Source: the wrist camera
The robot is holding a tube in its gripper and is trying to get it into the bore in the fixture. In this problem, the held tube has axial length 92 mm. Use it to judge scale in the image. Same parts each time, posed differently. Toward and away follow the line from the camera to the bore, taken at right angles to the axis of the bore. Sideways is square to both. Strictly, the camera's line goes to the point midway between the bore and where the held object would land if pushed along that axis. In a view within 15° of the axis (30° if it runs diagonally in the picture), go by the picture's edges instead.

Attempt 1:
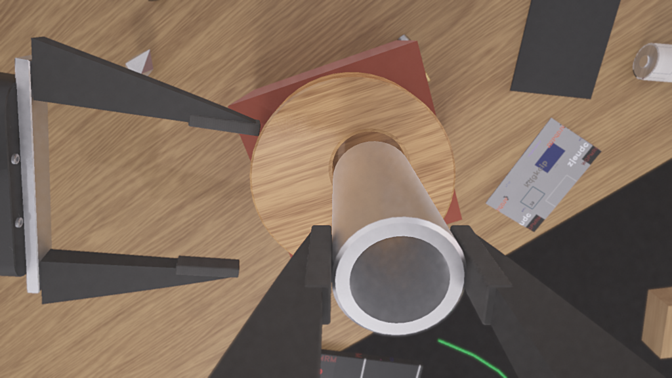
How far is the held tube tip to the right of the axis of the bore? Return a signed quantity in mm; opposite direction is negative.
0.1

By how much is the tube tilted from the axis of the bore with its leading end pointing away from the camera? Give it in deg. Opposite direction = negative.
0

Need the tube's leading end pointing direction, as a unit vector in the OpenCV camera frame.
[0.00, -0.34, 0.94]

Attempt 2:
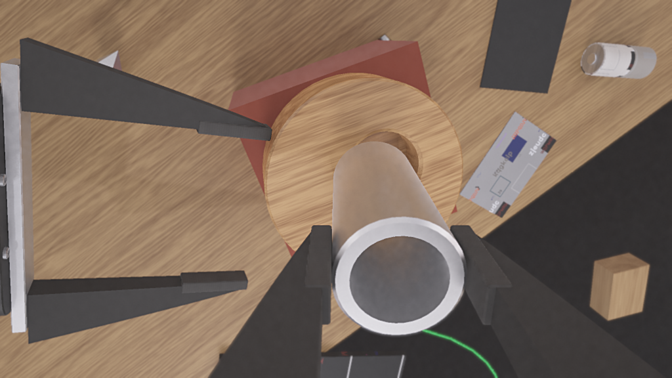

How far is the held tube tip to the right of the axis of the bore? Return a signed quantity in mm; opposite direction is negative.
-12.0

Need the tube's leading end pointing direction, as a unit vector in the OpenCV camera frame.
[0.00, -0.34, 0.94]

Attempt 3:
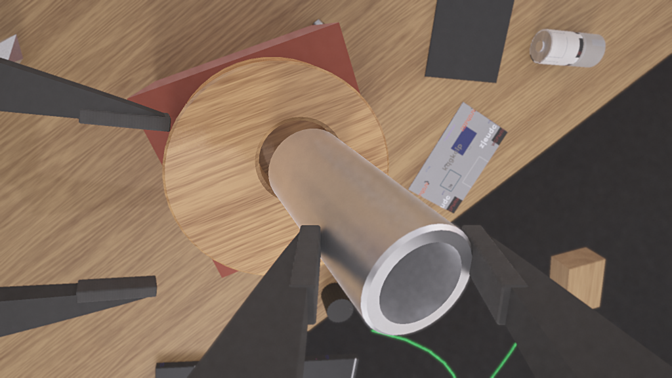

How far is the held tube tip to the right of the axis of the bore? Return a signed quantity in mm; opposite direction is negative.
1.8

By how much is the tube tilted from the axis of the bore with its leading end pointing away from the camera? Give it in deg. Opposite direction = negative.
-11

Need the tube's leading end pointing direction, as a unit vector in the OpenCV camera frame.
[-0.42, -0.41, 0.81]

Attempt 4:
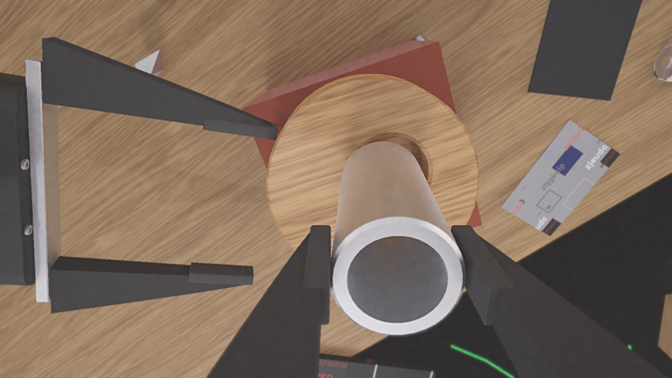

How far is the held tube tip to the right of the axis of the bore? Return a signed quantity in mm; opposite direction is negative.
-5.4

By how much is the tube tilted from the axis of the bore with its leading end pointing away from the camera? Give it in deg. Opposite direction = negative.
1

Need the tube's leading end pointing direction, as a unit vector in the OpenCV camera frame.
[0.05, -0.34, 0.94]

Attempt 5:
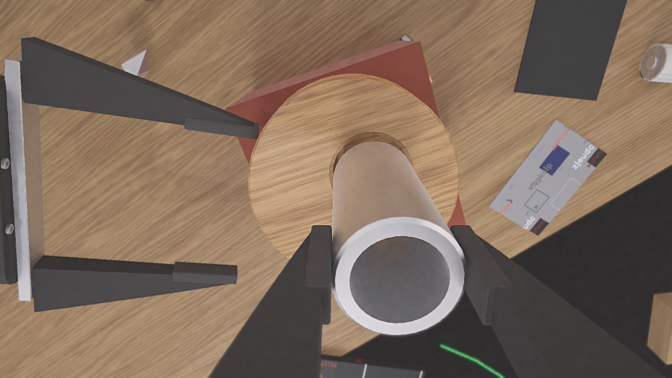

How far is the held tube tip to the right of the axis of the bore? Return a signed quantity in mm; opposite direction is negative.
0.0

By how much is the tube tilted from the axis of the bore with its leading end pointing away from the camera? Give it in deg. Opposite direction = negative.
0

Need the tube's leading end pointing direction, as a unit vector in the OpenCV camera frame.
[0.00, -0.34, 0.94]

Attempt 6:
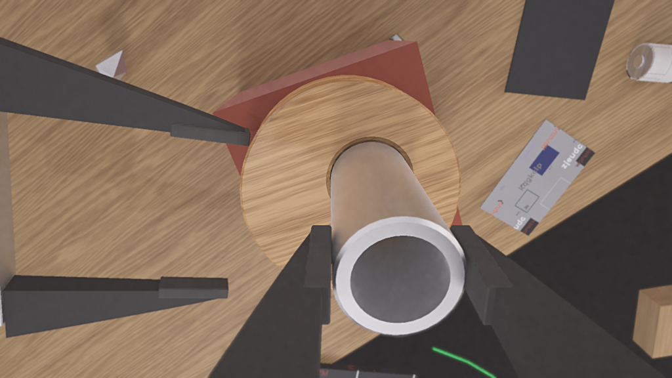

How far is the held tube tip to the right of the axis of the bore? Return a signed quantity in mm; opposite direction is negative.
-0.1

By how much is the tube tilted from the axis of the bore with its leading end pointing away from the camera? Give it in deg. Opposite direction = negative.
1

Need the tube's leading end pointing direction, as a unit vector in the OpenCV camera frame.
[-0.02, -0.33, 0.94]

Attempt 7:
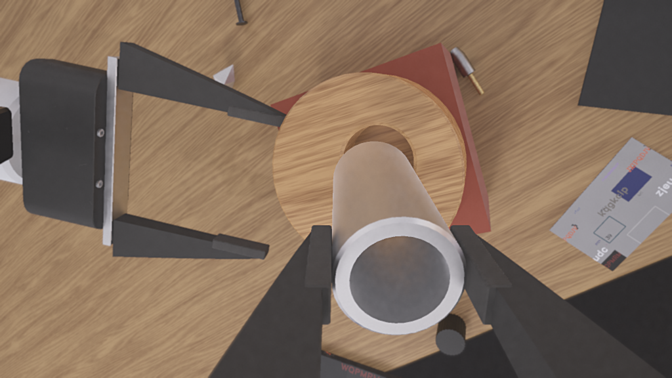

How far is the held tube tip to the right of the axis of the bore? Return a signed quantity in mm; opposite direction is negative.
4.2

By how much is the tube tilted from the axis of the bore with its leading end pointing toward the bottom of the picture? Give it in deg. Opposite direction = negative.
-6

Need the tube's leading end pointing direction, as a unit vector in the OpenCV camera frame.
[0.00, -0.34, 0.94]
